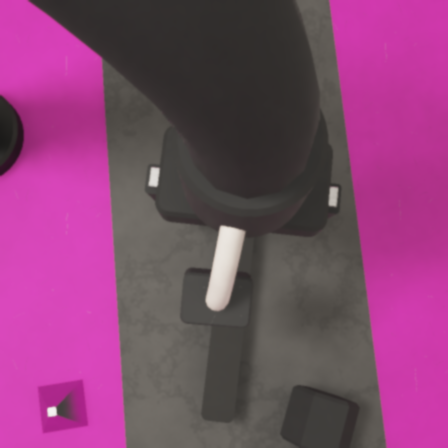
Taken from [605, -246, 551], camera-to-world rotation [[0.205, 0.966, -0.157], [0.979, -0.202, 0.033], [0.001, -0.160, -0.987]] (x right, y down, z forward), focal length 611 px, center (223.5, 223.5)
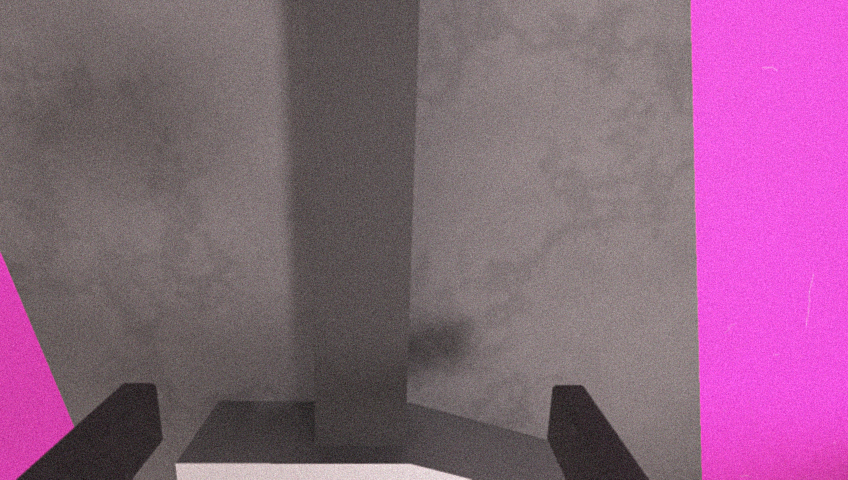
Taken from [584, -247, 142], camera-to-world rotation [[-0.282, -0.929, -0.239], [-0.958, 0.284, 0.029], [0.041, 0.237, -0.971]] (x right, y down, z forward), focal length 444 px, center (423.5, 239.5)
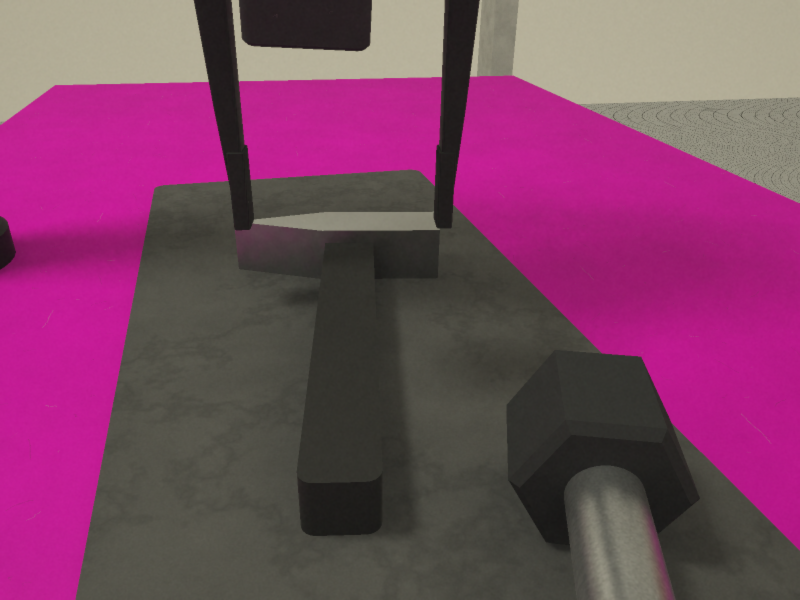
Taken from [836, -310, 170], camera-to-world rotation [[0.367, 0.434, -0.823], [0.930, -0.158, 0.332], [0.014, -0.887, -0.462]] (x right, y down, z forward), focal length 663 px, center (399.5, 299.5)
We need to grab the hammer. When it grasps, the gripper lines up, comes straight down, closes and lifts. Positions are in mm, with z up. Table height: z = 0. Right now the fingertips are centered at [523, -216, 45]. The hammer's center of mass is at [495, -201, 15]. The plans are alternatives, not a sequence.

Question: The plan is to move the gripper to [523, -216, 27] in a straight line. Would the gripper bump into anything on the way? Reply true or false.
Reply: false

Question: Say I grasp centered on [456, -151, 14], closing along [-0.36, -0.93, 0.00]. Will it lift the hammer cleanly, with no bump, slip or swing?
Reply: No.
